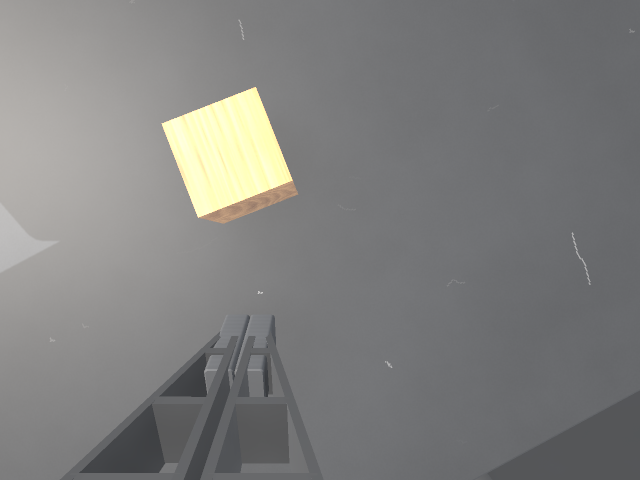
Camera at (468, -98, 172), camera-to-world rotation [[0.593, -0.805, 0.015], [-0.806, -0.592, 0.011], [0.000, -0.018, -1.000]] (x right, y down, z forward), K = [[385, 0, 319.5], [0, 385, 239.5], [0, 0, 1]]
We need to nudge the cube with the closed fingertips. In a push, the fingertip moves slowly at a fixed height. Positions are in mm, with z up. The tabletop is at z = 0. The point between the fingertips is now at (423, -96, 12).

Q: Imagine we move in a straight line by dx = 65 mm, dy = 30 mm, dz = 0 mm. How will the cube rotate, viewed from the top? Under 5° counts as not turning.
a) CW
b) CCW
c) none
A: b

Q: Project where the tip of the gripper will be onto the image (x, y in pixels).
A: (287, 162)

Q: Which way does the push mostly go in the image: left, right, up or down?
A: up

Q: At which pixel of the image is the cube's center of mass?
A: (237, 163)
